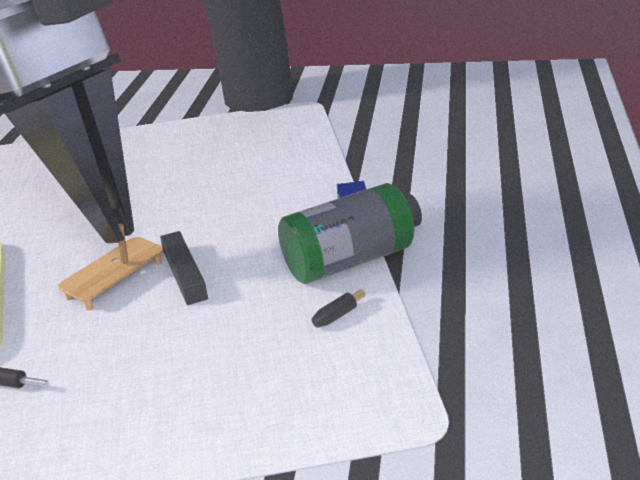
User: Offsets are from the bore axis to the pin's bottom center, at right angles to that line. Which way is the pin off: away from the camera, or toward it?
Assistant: toward
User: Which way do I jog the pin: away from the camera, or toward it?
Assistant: away
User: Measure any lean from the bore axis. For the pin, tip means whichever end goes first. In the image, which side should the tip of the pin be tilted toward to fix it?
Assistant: Right
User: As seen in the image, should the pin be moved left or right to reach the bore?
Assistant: Left
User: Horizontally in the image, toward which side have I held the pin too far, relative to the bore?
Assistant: The right.
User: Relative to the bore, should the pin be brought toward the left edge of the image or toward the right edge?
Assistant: It should be brought toward the left edge.
